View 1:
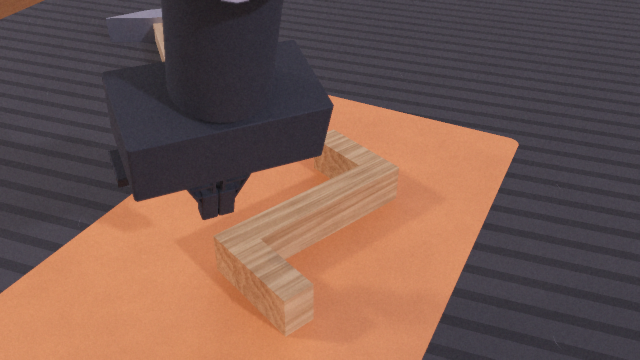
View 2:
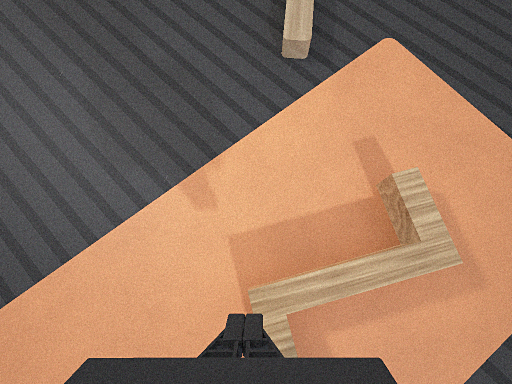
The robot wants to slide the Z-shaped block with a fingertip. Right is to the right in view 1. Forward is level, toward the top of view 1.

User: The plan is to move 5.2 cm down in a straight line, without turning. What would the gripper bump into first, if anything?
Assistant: The Z-shaped block
